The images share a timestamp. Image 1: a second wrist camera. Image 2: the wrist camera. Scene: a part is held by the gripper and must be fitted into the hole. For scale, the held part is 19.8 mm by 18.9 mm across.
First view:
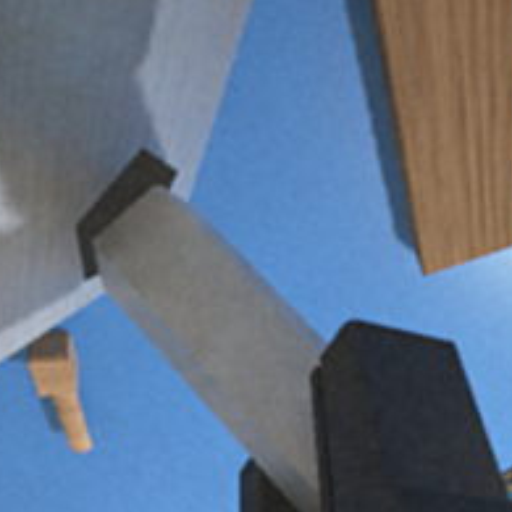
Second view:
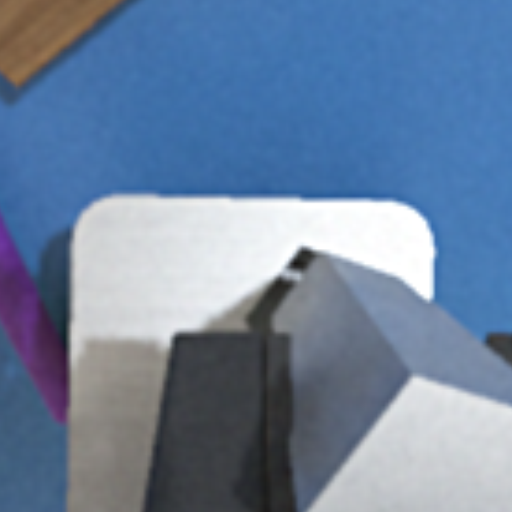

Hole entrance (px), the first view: [126, 216]
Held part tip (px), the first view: [142, 238]
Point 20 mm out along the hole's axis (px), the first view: [228, 294]
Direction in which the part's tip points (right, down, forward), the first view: [-0.66, -0.72, 0.23]
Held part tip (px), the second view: [342, 316]
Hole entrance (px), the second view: [324, 321]
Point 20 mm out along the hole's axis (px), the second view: [337, 320]
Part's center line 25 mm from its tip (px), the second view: [365, 357]
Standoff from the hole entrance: 0.3 cm
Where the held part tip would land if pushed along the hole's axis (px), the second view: [340, 316]
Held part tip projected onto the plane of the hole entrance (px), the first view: [127, 226]
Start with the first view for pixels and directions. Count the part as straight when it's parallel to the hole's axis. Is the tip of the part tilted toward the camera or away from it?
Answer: away
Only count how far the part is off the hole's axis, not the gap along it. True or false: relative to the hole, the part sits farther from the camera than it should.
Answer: True
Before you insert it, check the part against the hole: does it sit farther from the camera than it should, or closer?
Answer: Farther
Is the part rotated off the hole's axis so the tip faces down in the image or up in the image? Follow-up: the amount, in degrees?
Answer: 8.6° up
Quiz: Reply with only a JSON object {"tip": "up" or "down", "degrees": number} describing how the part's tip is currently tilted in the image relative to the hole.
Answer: {"tip": "up", "degrees": 8.6}
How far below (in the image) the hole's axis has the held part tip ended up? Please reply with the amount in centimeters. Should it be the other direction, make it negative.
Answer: 0.1
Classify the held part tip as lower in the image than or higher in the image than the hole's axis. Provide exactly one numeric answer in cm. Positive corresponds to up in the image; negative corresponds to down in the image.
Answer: -0.1
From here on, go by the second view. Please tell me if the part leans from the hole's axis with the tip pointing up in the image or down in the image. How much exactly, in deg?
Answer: 12.0° up
